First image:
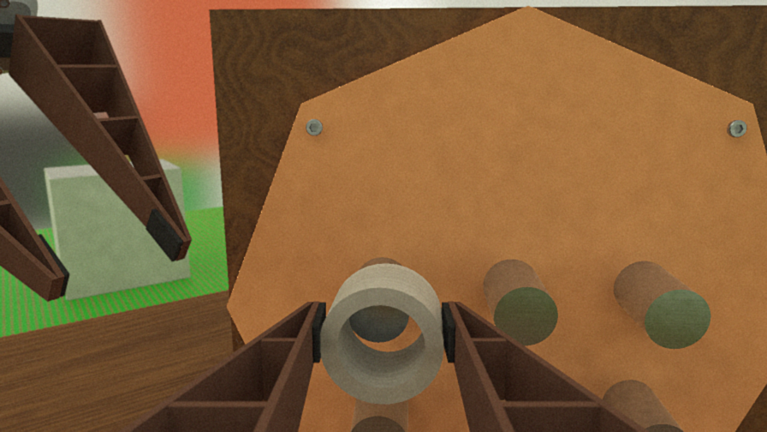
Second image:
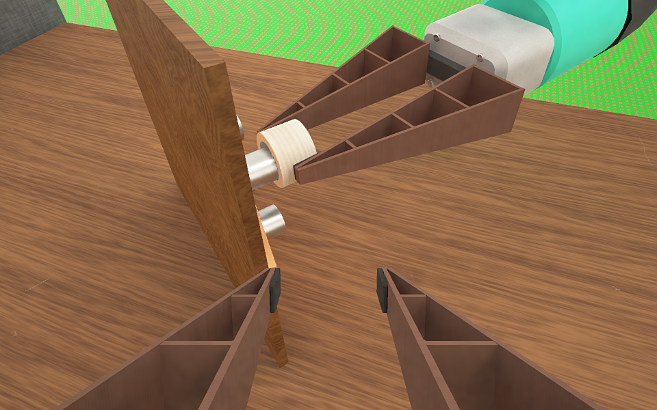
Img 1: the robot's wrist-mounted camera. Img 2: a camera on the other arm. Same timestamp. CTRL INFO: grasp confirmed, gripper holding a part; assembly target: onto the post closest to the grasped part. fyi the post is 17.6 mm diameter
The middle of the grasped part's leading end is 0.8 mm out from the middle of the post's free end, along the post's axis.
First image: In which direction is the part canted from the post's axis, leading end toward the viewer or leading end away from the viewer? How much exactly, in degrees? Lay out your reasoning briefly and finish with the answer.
If it were straight, the part would be seen about 24° from end-on
It's seen about 22° from end-on
Its back end leans 24 - 22 = 2° toward the viewer, so its leading end points away from the viewer
Answer: 2 degrees away
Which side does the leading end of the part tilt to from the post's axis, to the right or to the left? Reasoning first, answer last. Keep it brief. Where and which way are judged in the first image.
Leading end at (386, 315)
20 mm back along its center line: (381, 346)
If it were straight, that would be at (383, 349)
The difference has a component of 2.5 px to the left
At about 4.09 px/mm, that's 2.5 / 4.09 = 0.6 mm
Its back end leans asin(0.6 / 20) = 2° that way, so its leading end points to the right
Answer: Right
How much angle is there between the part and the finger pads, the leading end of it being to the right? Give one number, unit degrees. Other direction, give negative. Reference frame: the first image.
4
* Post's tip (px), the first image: (377, 313)
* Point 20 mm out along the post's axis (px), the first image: (373, 346)
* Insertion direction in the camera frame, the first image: [0.05, -0.24, 0.97]
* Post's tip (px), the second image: (270, 163)
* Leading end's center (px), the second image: (269, 160)
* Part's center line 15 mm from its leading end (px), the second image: (295, 150)
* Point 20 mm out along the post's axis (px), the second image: (304, 150)
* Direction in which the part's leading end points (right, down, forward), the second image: [-0.86, 0.40, -0.32]
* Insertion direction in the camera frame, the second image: [-0.84, 0.40, -0.36]
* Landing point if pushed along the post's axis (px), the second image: (268, 161)
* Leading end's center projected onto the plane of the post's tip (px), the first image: (387, 314)
